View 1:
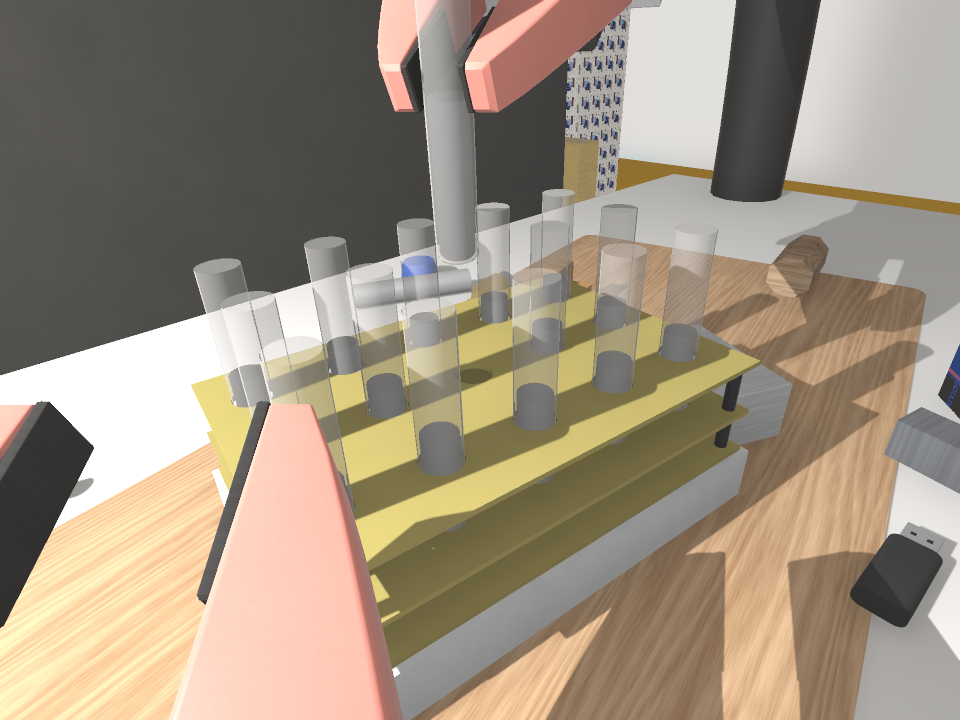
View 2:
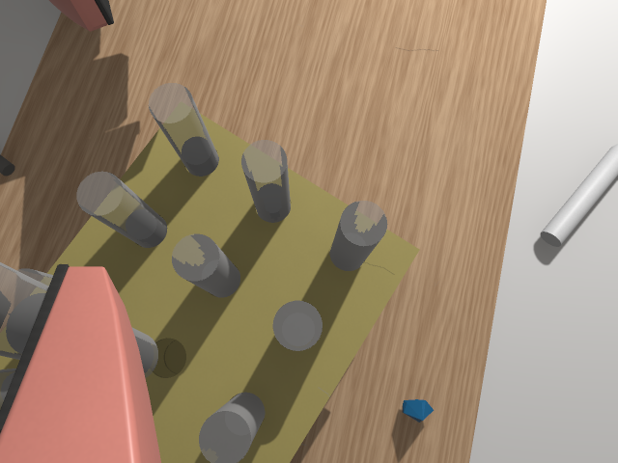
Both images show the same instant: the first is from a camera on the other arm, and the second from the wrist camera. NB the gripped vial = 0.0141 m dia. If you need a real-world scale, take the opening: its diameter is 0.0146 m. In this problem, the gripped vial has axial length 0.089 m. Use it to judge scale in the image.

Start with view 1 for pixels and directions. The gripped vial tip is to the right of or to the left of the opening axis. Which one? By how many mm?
3.4 mm left
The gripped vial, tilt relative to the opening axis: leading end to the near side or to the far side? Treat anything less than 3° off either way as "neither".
Far side
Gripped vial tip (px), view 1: [458, 255]
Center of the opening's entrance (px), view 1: [473, 373]
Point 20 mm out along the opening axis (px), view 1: [471, 325]
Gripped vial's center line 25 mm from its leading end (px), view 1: [453, 182]
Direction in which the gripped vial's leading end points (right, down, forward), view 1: [0.03, 0.78, 0.63]
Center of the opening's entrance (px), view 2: [167, 357]
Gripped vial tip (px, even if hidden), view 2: [135, 357]
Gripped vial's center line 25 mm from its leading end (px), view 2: [95, 344]
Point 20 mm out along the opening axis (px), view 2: [151, 359]
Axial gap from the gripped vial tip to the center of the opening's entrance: 46.0 mm
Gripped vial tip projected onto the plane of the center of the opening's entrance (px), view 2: [175, 354]
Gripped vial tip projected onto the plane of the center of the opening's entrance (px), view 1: [464, 373]
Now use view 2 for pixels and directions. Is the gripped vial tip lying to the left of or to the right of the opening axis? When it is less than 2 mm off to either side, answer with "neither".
Right
